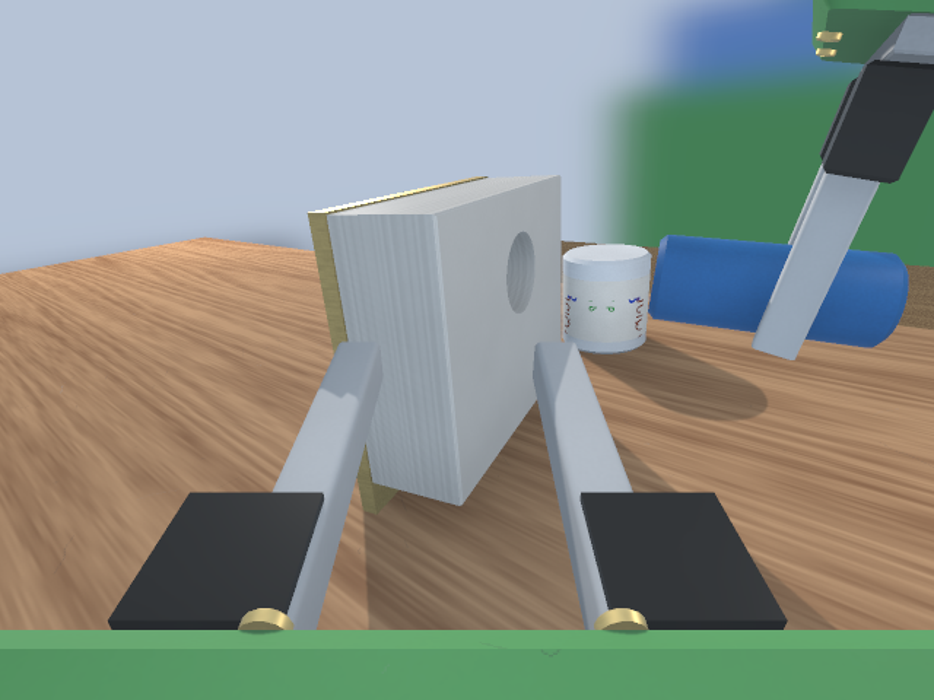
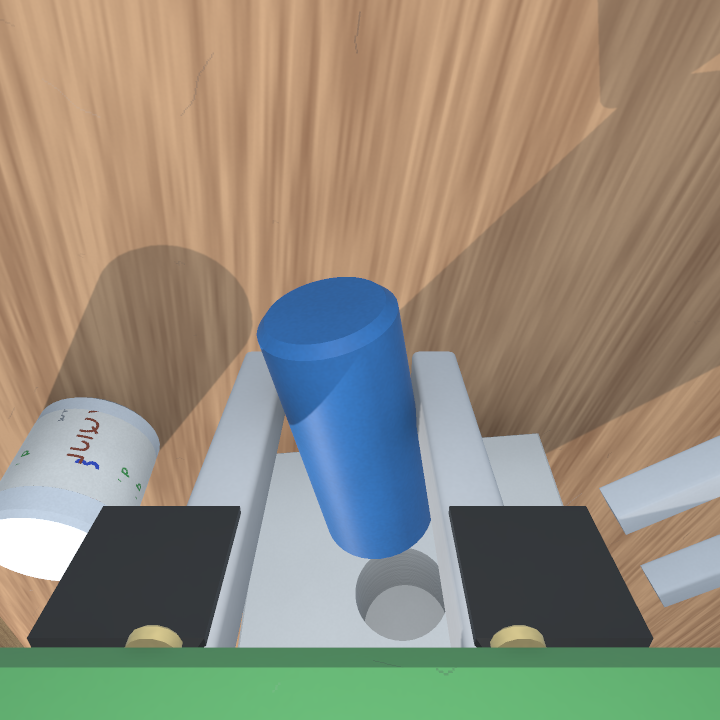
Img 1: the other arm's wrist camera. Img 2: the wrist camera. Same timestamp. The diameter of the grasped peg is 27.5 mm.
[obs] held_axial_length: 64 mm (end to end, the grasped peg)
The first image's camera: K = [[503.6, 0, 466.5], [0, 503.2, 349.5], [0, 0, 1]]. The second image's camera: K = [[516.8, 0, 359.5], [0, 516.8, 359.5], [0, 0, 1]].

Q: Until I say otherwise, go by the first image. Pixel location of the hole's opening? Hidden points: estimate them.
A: [521, 273]

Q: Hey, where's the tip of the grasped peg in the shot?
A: [654, 276]

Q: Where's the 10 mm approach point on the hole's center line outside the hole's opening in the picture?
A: [548, 274]

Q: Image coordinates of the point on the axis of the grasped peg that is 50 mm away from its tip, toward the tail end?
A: [831, 296]

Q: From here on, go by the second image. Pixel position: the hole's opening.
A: [401, 591]

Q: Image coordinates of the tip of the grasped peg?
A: [380, 515]

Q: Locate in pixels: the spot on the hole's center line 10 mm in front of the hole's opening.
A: [399, 576]

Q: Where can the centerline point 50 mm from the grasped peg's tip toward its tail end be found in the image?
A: [339, 364]

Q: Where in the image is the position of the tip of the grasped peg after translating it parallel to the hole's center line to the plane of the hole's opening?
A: [391, 591]

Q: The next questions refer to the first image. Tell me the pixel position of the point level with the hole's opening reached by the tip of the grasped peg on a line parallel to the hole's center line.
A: [524, 271]

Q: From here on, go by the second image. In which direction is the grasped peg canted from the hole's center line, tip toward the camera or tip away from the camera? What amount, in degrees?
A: Toward, 6 degrees

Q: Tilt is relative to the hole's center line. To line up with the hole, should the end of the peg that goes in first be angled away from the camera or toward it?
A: away

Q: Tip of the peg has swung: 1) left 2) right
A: 2

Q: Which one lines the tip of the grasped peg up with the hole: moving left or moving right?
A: Right

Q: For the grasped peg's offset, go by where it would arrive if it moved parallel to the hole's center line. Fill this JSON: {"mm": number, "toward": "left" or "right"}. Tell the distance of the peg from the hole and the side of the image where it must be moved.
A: {"mm": 3, "toward": "right"}

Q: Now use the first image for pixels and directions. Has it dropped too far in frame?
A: No

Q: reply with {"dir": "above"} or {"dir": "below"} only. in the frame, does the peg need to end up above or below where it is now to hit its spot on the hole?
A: {"dir": "below"}

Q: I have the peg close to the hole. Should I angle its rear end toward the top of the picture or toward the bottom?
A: Top

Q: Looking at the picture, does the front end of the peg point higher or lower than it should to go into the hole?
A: higher
